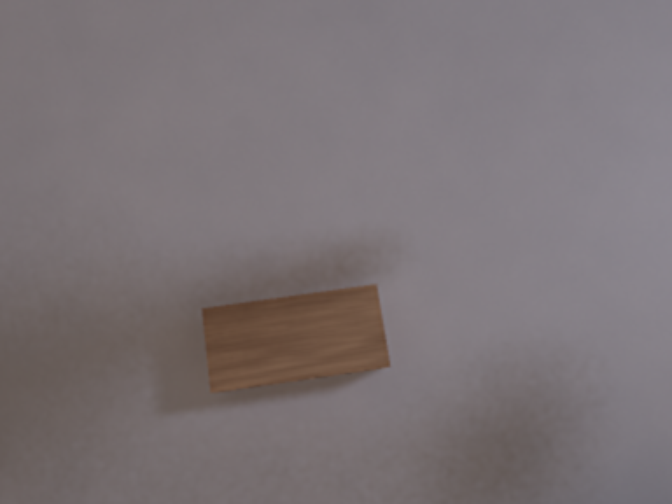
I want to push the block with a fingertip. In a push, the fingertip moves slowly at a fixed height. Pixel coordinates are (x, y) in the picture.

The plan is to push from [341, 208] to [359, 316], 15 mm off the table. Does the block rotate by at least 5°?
Yes
